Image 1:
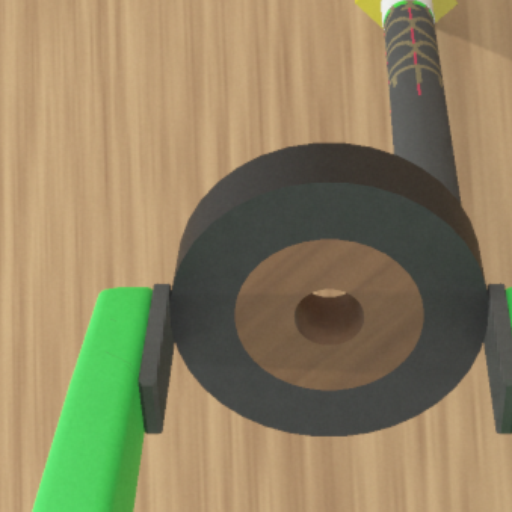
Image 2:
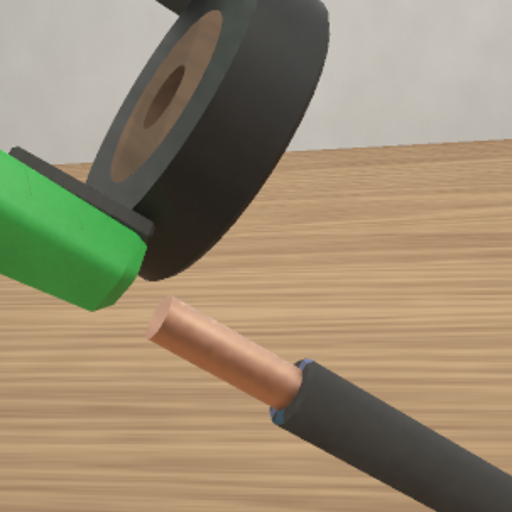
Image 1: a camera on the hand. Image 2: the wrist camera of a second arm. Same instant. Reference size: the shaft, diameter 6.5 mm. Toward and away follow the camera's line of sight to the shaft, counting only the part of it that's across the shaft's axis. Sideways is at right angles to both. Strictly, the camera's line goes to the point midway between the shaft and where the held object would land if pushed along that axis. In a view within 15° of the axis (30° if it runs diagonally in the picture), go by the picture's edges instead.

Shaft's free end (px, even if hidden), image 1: [445, 347]
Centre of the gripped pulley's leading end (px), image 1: [329, 270]
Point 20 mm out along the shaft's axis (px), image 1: [458, 456]
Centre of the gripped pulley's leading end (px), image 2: [231, 145]
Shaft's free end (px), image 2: [158, 316]
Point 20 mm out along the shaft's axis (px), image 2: [17, 237]
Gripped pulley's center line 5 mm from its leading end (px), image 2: [198, 121]
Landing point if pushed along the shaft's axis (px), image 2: [252, 159]
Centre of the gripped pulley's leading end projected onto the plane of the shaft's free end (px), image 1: [329, 254]
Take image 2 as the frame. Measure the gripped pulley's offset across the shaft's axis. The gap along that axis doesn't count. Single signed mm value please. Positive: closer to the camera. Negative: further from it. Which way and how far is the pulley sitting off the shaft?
2.1
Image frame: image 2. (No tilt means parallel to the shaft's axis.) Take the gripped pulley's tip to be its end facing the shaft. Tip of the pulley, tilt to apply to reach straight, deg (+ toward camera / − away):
2.6°
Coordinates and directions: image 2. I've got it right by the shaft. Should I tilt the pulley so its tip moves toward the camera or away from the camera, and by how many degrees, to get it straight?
Tip toward the camera, 2.6°
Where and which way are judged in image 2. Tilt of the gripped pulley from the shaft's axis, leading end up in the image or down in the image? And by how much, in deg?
Down, 2.1 degrees
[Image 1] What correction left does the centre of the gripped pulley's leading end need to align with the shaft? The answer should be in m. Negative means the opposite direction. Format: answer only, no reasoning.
-0.0150
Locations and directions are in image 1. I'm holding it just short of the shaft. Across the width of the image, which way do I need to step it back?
To the right.
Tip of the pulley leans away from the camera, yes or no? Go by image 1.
Yes
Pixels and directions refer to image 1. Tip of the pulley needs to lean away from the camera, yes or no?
No
